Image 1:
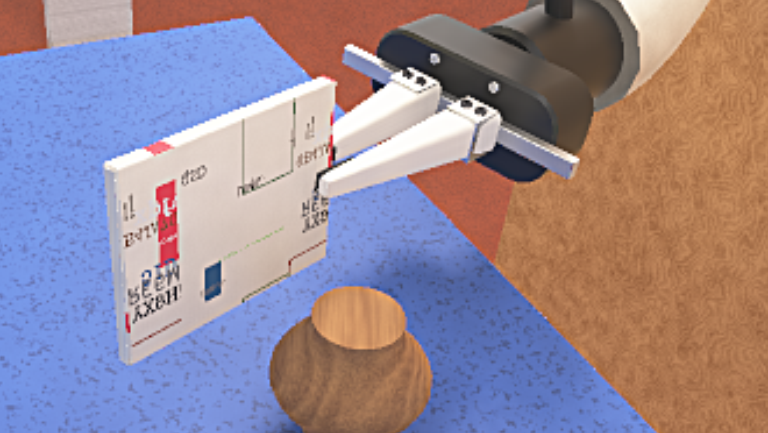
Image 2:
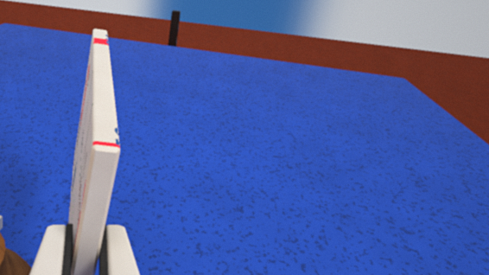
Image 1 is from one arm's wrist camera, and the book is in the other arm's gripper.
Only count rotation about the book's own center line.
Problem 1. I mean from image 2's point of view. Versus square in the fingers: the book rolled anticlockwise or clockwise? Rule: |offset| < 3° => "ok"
Clockwise

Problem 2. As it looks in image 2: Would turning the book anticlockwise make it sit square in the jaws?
Yes
